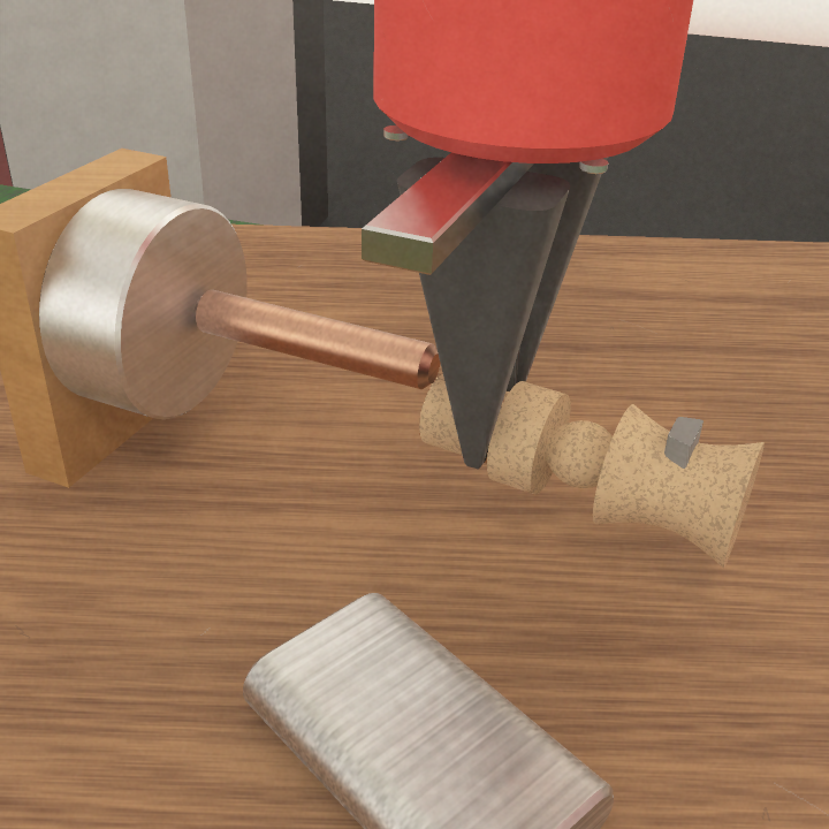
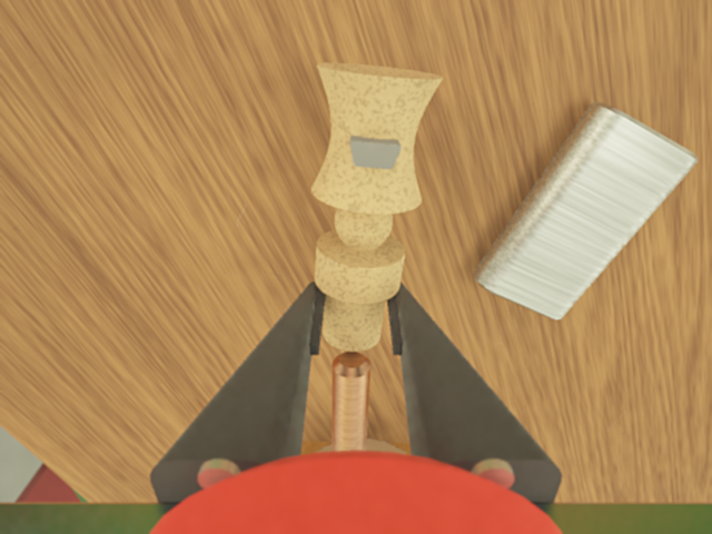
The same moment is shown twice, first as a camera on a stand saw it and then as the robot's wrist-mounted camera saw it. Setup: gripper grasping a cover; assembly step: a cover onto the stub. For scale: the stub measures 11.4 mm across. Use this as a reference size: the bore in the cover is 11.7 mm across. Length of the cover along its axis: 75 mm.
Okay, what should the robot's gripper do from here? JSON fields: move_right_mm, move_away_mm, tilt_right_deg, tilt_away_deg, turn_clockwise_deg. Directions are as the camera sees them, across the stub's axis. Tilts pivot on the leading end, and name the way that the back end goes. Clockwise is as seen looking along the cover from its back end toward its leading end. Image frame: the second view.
{"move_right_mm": 0.3, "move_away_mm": -11.2, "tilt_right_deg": -4, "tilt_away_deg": 0, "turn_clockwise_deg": 0}
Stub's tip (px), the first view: [434, 368]
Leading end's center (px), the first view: [435, 407]
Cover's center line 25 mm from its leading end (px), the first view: [529, 437]
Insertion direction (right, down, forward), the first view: [-0.91, -0.25, 0.32]
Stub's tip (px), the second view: [351, 359]
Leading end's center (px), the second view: [351, 333]
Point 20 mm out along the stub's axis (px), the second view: [353, 301]
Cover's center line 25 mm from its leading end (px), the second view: [359, 263]
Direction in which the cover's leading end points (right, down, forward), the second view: [-0.09, 0.87, 0.48]
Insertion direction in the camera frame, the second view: [-0.03, 0.87, 0.49]
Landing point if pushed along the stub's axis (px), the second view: [351, 335]
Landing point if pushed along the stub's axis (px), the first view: [432, 407]
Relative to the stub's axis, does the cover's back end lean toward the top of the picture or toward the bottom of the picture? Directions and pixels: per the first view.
Down
